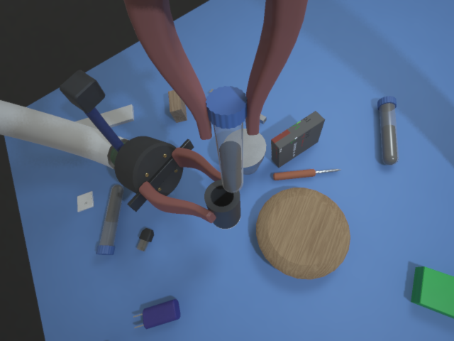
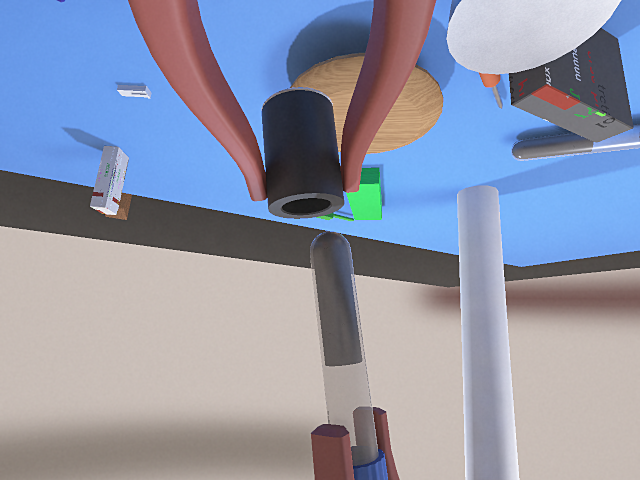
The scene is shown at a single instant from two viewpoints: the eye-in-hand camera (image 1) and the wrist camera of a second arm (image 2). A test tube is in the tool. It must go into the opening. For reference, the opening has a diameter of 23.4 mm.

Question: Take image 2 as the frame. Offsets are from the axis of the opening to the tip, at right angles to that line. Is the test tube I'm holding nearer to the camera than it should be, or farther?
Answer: It's farther than it should be.
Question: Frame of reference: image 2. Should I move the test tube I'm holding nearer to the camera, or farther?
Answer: I should move it nearer.
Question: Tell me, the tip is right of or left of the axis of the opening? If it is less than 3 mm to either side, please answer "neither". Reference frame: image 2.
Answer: right
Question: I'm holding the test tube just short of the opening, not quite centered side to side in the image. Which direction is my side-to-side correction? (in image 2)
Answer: Leftward.
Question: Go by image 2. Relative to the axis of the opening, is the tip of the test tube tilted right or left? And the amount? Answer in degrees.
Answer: left, 1°
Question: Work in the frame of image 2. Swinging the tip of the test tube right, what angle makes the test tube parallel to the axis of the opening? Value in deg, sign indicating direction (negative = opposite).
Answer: +1
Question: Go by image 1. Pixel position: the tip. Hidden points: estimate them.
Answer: (232, 187)
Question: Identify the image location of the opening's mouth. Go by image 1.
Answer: (222, 195)
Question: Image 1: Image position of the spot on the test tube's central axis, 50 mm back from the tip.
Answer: (230, 158)
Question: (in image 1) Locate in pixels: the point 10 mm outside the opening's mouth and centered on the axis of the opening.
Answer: (221, 191)
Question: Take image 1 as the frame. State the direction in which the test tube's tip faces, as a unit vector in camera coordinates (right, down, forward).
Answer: [0.06, 0.52, 0.85]
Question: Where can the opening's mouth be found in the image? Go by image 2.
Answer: (306, 207)
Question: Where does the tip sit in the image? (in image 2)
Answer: (327, 232)
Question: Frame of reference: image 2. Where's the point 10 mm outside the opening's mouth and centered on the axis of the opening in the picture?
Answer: (308, 227)
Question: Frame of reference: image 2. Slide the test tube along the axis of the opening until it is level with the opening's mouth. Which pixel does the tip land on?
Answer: (325, 210)
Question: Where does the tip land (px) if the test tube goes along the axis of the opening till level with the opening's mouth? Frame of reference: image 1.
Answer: (233, 192)
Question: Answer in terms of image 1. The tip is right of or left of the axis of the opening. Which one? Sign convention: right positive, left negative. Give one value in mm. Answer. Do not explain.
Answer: +12.0
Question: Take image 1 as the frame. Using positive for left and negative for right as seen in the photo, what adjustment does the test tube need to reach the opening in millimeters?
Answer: +12.0 mm
